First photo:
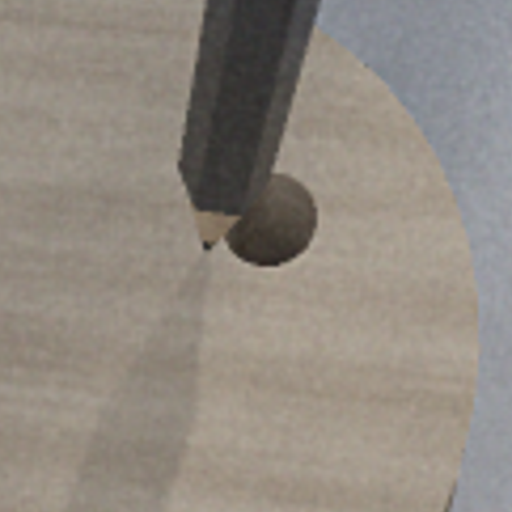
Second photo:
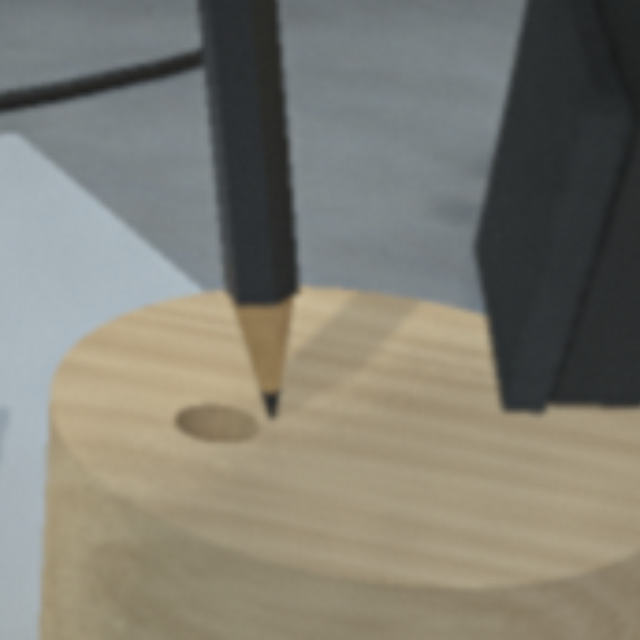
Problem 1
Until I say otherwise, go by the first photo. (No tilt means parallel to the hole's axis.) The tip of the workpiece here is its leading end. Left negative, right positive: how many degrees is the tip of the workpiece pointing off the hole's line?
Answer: -10°

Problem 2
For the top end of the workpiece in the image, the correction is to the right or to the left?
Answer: left

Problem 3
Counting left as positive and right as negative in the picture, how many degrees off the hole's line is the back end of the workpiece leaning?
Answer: -10°

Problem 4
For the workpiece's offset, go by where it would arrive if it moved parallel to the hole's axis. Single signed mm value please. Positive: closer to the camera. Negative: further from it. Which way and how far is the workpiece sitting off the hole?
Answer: 1.8

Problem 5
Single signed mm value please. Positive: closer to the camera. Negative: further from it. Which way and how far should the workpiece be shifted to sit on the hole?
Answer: -1.8

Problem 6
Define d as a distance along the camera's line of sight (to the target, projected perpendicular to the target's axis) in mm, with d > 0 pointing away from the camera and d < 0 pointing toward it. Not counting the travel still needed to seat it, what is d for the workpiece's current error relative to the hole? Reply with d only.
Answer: -1.8

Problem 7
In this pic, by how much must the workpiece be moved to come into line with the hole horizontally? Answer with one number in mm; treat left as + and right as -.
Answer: -6.6 mm

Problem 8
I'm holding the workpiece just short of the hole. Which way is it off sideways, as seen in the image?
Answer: Left.

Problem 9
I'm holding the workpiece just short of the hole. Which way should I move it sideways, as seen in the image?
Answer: Right.
